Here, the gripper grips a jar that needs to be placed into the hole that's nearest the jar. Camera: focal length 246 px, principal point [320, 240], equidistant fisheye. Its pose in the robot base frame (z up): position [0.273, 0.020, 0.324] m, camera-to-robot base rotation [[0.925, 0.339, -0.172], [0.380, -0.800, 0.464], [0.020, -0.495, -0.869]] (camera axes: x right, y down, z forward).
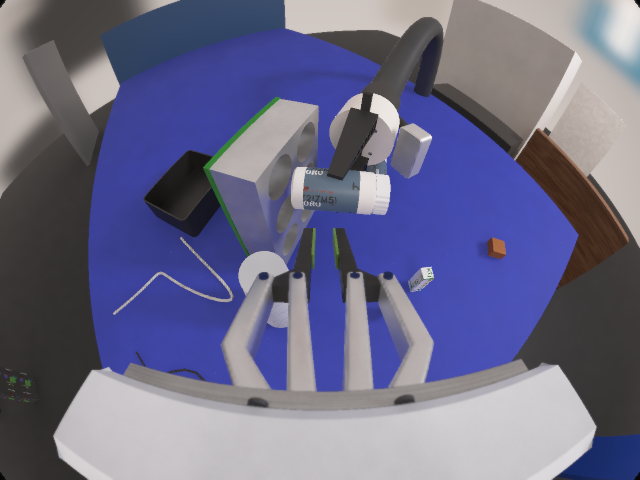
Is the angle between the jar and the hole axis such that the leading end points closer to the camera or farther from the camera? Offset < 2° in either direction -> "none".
closer
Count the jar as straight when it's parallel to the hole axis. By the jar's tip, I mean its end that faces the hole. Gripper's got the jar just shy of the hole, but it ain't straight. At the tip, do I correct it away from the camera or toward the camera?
Away
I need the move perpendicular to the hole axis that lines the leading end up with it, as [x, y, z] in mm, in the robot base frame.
[0.0, 0.7, 7.7]
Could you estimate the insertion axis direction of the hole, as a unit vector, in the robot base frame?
[-1.00, 0.00, 0.00]
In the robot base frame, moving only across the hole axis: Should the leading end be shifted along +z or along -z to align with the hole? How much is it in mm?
+z, 7.7 mm
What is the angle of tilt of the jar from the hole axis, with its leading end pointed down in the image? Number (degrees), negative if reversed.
14
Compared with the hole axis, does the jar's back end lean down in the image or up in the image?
up
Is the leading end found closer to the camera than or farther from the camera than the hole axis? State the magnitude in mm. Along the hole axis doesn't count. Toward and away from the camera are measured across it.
Unclear from this view: probably between 3.0 mm closer and 8.0 mm farther. I'd look again from closer, or from another side.
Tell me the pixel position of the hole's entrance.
[280, 177]
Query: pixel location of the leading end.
[294, 187]
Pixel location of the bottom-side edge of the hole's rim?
[273, 200]
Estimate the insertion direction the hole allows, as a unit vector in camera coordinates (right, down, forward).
[-0.92, -0.34, 0.17]
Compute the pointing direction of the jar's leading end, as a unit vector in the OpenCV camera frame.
[-0.99, -0.08, 0.06]
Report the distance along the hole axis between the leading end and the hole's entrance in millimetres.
14.4 mm
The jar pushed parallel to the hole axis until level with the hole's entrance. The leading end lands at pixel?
[281, 183]
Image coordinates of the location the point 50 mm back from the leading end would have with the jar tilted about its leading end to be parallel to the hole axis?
[344, 203]
